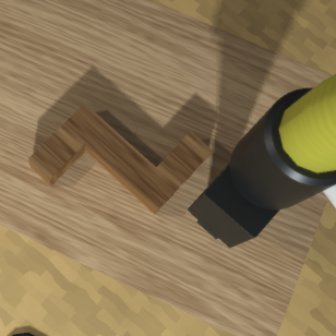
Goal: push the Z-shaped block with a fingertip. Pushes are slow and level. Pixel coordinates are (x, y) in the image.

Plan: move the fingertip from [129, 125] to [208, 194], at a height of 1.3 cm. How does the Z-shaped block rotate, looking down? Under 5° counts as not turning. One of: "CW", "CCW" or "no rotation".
CW
